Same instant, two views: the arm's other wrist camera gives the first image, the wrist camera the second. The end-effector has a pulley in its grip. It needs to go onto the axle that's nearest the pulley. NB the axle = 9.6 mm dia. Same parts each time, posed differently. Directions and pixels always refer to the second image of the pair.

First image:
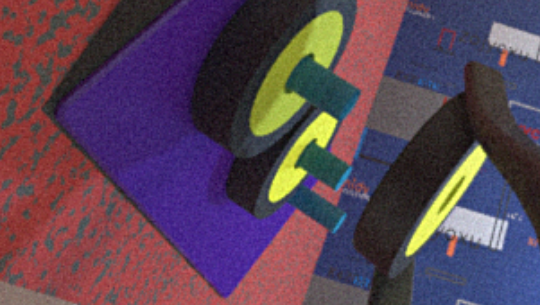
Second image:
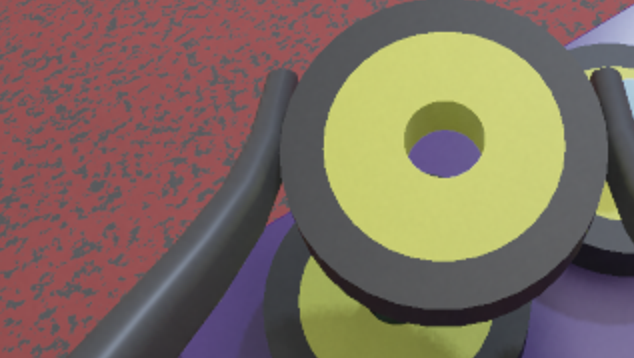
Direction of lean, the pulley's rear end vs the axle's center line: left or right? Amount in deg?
left, 0.8°

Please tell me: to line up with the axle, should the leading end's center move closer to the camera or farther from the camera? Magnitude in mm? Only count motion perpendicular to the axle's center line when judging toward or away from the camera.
closer, 5.0 mm

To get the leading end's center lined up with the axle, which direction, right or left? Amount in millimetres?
left, 9.0 mm

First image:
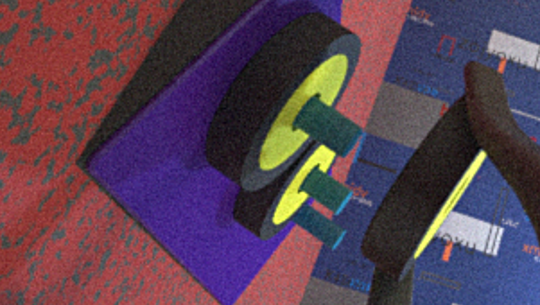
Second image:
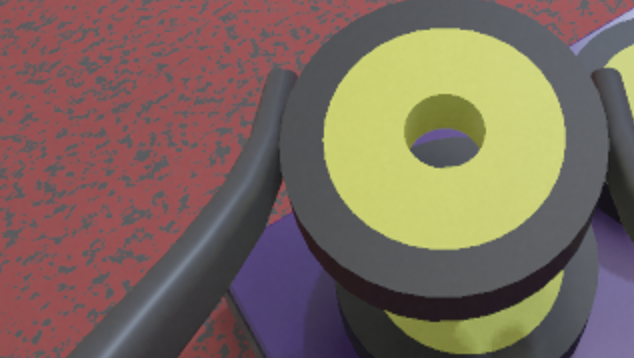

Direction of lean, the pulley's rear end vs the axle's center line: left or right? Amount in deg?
left, 0.8°

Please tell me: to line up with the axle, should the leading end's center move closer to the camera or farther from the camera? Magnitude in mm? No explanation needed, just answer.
farther, 0.3 mm

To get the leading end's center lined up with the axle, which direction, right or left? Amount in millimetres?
right, 4.7 mm
